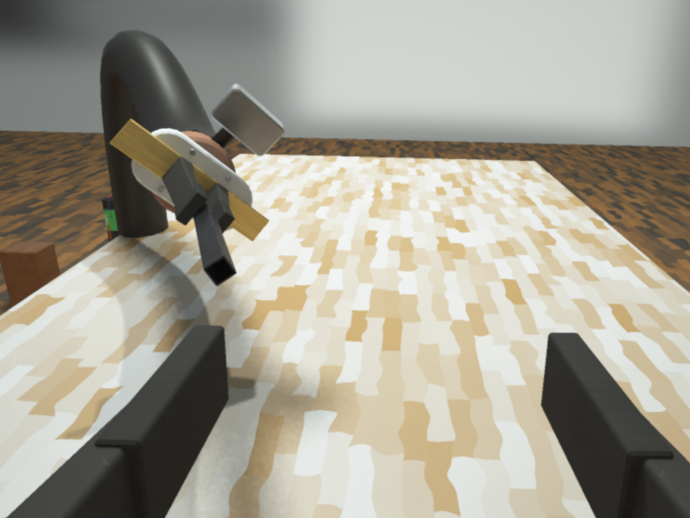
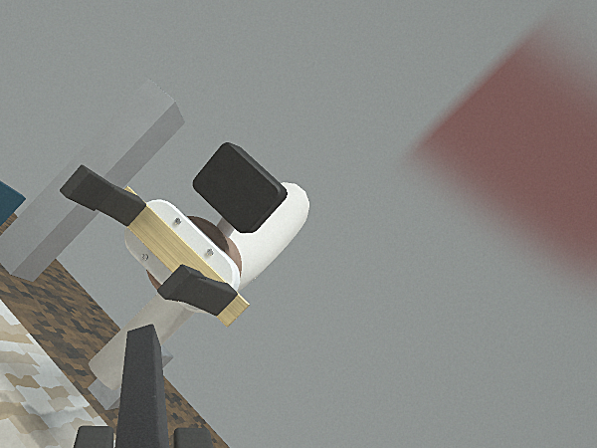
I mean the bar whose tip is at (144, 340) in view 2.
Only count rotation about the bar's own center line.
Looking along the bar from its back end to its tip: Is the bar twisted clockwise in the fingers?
No

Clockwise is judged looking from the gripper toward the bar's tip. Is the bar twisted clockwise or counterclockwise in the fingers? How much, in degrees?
Counterclockwise, 19°

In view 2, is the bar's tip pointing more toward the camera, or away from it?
Away
